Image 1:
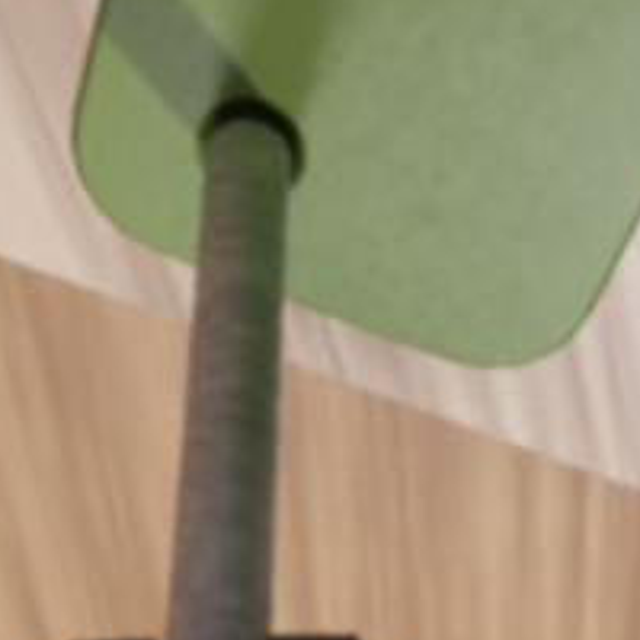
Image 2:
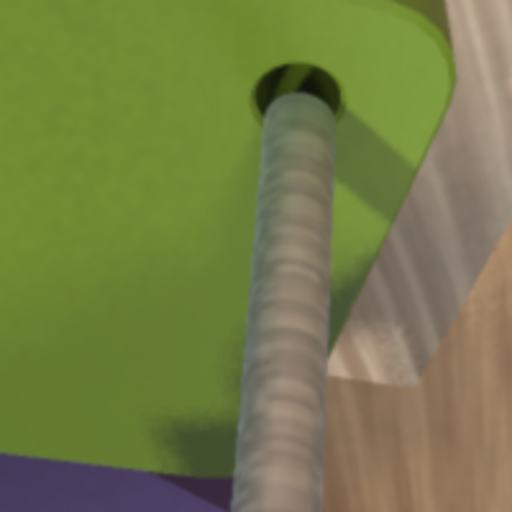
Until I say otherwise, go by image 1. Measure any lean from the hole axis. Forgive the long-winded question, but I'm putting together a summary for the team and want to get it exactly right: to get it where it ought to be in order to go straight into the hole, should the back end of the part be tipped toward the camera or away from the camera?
Toward

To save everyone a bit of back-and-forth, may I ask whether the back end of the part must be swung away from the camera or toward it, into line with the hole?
Toward

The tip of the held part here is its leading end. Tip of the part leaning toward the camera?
Yes

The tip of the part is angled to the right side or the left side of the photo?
It is angled to the left side.

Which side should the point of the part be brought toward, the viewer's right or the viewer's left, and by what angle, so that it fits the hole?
The viewer's right, 7°
